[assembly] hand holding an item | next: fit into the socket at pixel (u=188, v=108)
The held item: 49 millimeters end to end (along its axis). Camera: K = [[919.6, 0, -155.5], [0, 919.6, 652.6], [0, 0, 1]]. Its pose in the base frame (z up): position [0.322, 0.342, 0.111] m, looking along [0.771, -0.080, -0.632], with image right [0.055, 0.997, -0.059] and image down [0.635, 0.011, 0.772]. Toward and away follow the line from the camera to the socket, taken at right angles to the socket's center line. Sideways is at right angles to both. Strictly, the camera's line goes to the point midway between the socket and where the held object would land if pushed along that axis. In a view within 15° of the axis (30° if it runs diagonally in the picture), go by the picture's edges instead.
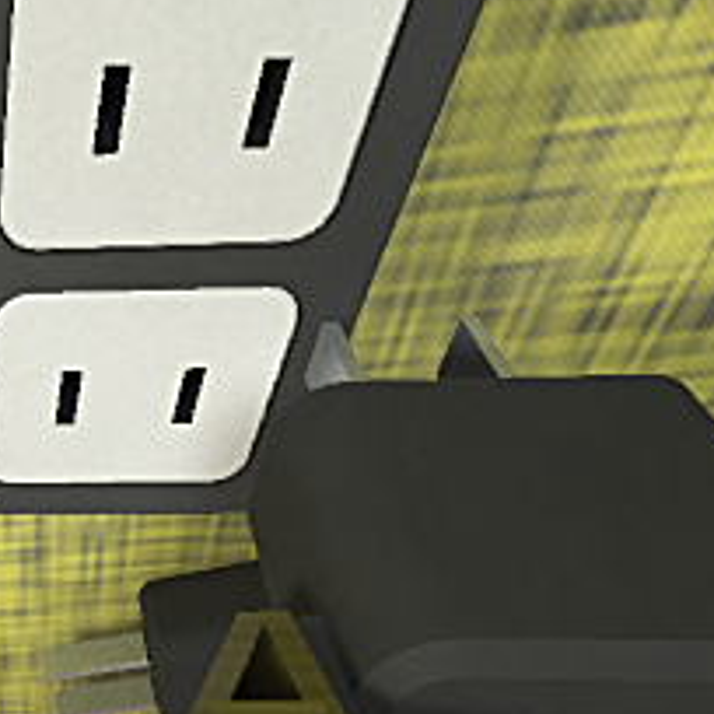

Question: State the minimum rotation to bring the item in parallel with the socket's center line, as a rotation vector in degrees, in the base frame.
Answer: [-2, 1, 0]

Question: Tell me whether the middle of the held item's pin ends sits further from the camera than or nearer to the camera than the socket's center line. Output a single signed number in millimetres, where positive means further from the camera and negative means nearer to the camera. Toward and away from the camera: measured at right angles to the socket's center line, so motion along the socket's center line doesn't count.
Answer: 33

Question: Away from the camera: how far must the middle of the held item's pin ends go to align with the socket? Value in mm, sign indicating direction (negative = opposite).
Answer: -33

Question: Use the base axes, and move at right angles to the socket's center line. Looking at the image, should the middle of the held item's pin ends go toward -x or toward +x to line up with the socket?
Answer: -x

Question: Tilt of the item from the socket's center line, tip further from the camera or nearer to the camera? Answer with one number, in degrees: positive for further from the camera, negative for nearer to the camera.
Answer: 2

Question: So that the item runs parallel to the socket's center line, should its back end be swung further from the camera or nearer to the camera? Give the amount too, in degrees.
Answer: 2° further

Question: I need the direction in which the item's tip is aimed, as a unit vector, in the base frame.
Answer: [0.02, 0.03, -1.00]
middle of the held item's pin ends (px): (386, 346)
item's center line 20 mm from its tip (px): (453, 471)
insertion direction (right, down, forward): [0.06, -0.77, 0.63]

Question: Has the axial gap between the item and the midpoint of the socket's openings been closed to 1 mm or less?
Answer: yes
